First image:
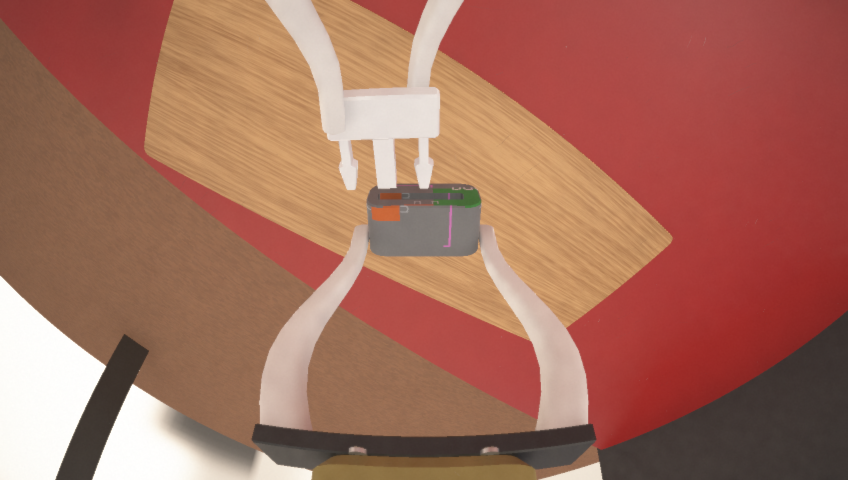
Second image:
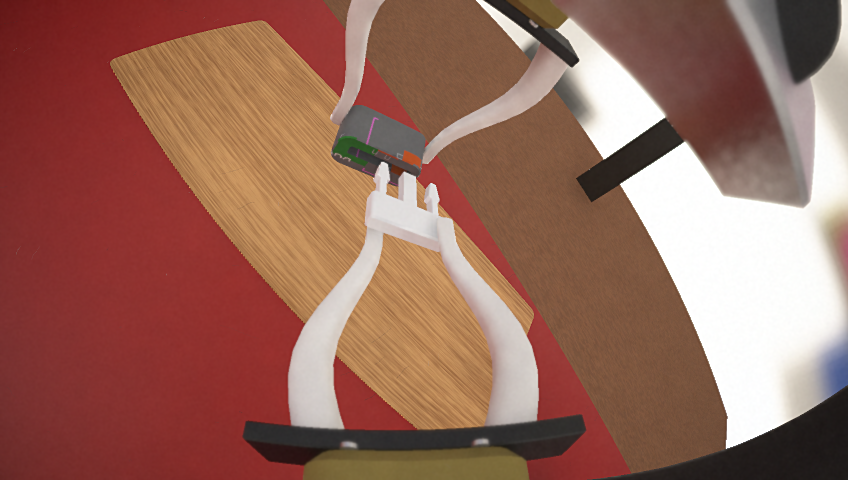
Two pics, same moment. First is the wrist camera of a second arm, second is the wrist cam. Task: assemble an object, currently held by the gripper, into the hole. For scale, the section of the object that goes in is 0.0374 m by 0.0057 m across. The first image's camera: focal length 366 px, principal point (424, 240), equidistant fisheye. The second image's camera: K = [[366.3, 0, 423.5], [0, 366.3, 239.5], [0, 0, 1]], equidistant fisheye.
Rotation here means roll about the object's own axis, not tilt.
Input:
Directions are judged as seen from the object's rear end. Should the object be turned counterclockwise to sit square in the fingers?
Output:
yes

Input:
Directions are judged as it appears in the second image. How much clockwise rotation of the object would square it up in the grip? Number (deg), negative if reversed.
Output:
-31

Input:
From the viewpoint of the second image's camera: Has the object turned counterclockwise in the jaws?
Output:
no

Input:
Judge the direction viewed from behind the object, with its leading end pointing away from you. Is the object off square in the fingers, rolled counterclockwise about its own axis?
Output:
no
